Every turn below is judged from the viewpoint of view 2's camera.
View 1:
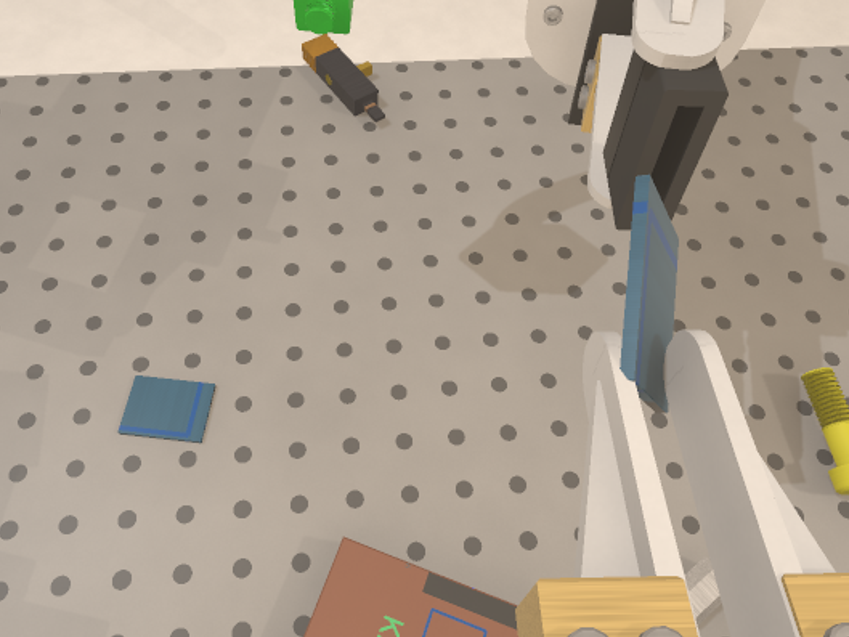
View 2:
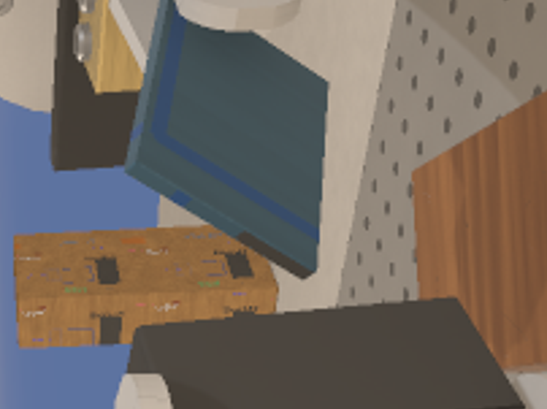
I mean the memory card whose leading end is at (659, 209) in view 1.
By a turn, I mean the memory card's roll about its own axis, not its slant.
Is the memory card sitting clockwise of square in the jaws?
Yes

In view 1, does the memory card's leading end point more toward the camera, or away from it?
Away

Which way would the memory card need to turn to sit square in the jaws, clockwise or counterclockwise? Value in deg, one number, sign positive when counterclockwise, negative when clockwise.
32
